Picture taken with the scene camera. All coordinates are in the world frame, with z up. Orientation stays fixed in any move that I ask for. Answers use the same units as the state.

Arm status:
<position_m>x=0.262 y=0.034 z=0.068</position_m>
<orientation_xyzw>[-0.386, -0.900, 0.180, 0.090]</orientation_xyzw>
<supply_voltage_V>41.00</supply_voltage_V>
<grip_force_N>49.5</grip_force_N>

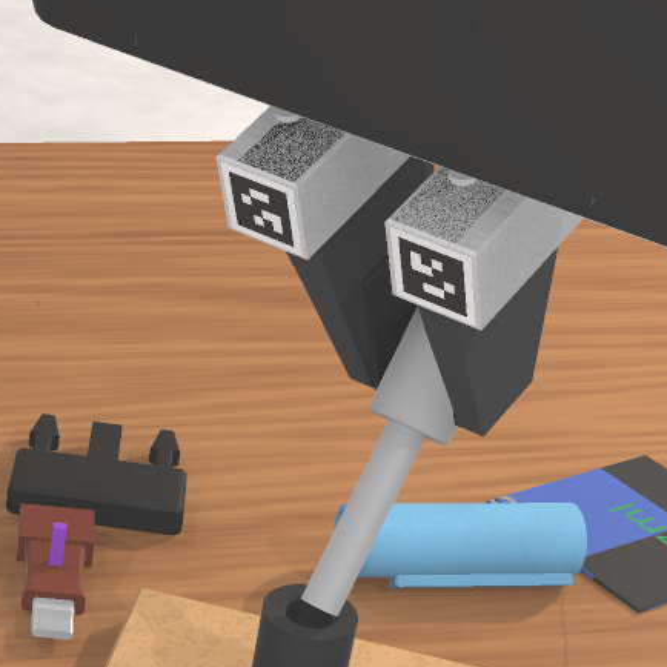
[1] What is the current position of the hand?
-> x=0.262 y=0.034 z=0.068
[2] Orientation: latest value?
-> [-0.386, -0.900, 0.180, 0.090]
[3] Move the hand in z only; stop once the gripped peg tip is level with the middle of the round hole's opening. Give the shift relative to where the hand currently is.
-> x=0.000 y=0.000 z=-0.002
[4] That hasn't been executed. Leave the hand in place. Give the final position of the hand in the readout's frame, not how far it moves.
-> x=0.262 y=0.034 z=0.068
